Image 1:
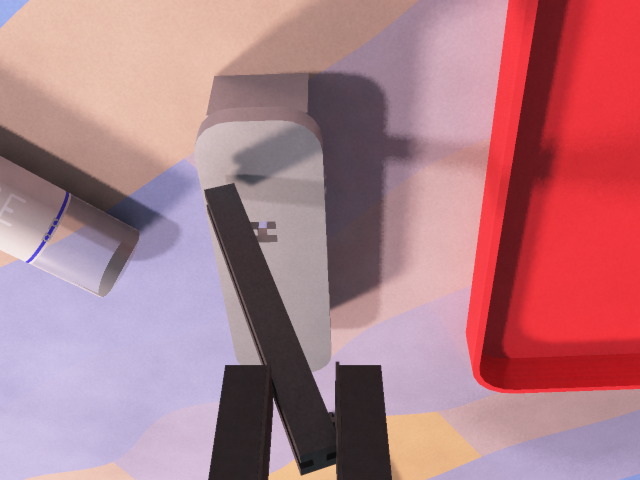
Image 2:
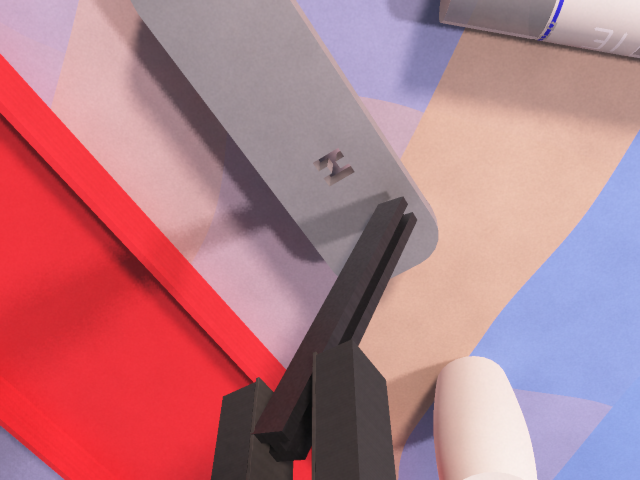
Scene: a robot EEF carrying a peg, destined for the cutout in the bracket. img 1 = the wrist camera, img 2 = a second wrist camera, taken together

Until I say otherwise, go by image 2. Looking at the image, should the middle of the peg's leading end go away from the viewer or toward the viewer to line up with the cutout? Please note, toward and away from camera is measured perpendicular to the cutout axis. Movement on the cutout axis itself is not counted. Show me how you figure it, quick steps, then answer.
Image 2: leading end at (397, 212), cutout at (333, 167)
Image 1: leading end at (220, 197), cutout at (262, 232)
Let g be the gap along the axis, d the offset away from image 2's camera, and s the offset to the right in image 2
s ≈ 17.2 mm
In image 2 it looks 9.2 mm out along the axis: 0.4 g + 0.91 d - 0.11 s = 9.2
In image 1 it looks -8.0 mm out along the axis: 0.69 g - 0.65 d - 0.31 s = -8.0
Solving: g = 5.4 mm, d = 9.8 mm
=> Toward
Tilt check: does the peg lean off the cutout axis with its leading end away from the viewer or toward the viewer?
Toward
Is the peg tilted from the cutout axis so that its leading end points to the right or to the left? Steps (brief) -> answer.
Leading end at (397, 212)
50 mm back along its center line: (329, 345)
If it were straight, that would be at (403, 326)
The difference has a component of 72.9 px to the left
At about 4.9 px/mm, that's 72.9 / 4.9 = 14.9 mm
Its rear end leans asin(14.9 / 50) = 17° that way, so its leading end points to the right
=> Right
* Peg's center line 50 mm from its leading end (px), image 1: (278, 348)
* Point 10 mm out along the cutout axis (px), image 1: (260, 257)
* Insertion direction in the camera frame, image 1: [0.00, -0.70, 0.71]
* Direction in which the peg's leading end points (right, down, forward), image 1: [-0.34, -0.68, 0.66]
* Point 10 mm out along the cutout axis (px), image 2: (331, 183)
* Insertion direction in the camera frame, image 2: [0.07, -0.49, 0.87]
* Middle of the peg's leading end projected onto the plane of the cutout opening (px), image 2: (397, 203)
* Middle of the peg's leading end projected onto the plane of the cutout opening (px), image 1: (222, 184)
